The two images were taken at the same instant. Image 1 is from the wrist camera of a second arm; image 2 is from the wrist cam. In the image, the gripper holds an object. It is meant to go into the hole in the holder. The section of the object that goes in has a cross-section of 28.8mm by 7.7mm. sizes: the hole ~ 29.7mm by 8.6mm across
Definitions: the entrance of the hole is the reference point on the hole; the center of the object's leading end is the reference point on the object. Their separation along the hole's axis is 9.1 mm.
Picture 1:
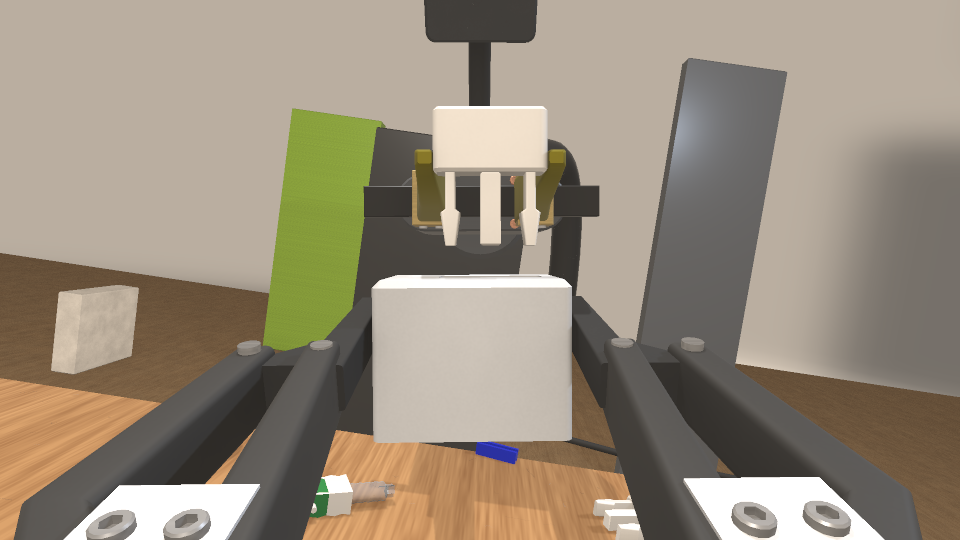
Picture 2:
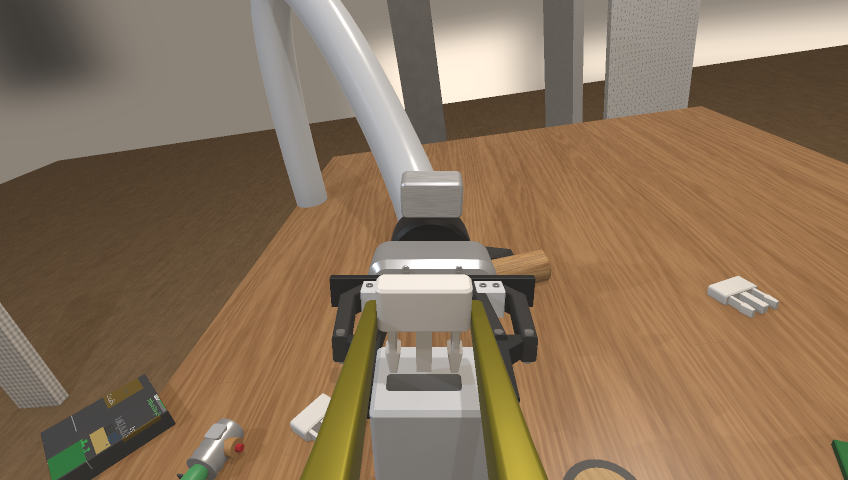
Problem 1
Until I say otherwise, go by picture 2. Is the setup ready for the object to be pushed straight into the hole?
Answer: Yes. It's lined up and straight, so push it straight in.

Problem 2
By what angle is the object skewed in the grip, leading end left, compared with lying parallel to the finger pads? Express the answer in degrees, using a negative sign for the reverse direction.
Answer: 0
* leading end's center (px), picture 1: (490, 245)
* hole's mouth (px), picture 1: (490, 276)
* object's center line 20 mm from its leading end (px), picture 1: (489, 176)
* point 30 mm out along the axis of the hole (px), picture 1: (489, 173)
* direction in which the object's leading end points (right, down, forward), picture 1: [0.00, 1.00, 0.03]
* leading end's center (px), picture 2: (423, 365)
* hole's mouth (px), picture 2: (423, 382)
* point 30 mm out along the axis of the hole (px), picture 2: (423, 323)
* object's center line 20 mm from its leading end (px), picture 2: (423, 325)
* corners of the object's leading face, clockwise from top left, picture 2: (390, 358), (457, 358), (458, 373), (389, 373)
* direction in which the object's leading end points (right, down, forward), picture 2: [0.00, 0.87, 0.50]
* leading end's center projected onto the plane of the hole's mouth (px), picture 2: (423, 382)
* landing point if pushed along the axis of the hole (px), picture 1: (490, 276)
